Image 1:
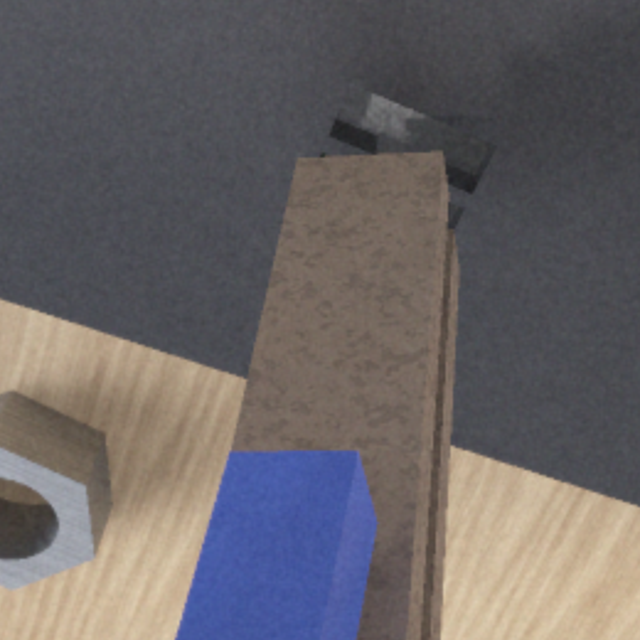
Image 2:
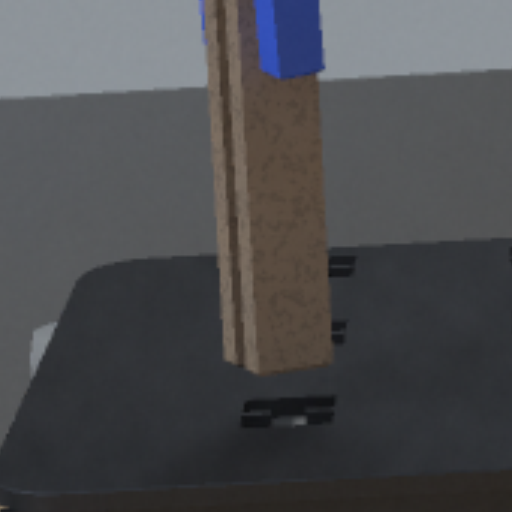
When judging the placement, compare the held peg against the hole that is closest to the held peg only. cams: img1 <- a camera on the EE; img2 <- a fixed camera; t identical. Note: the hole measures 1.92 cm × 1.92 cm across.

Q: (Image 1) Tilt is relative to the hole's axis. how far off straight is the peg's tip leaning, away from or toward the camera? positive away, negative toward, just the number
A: +4°
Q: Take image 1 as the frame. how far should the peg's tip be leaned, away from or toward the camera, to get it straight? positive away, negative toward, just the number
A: -4°
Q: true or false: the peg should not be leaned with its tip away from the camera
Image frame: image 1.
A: true
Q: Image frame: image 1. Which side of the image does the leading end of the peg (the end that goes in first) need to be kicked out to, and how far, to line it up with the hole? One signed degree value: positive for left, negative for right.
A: -2°
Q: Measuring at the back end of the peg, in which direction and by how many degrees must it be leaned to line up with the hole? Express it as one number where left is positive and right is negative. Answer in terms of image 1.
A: +2°
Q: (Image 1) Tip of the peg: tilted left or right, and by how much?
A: Left by 2°
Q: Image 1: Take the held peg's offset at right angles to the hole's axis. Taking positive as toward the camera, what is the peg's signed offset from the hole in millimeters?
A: +0.9 mm
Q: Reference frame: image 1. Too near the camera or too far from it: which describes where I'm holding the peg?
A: Too near the camera.
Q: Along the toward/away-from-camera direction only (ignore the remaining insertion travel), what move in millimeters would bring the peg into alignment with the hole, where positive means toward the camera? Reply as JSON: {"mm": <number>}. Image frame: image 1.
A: {"mm": -0.9}
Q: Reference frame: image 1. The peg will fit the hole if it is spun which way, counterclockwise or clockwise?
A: clockwise
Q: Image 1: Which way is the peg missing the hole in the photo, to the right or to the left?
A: It's missing it to the left.
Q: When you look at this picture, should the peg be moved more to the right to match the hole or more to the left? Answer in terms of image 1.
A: right
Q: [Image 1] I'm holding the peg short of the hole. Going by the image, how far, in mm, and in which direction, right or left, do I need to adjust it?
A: 1.1 mm, right
